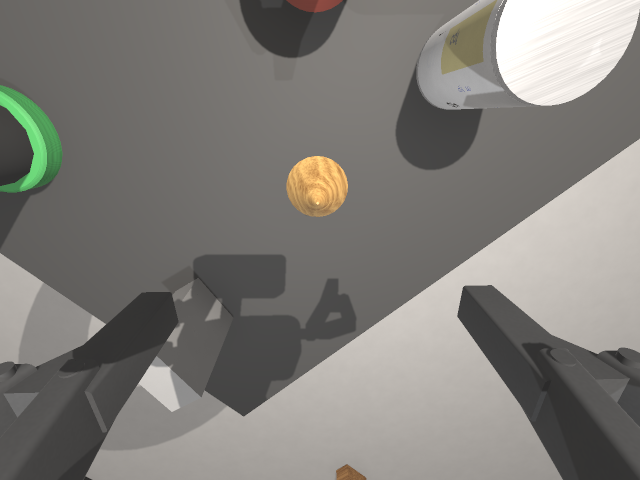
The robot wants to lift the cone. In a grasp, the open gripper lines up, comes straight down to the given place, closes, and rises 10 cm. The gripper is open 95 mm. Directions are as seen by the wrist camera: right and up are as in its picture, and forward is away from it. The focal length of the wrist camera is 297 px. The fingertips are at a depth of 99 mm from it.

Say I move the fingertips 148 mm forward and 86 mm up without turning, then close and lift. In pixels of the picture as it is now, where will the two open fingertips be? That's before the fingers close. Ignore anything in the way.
(262, 163) and (376, 161)

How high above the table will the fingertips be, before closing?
36 mm

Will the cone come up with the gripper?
No.

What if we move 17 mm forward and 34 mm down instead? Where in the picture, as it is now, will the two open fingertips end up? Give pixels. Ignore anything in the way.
(196, 385) and (439, 379)

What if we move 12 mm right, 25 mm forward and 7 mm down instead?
(232, 311) and (459, 306)
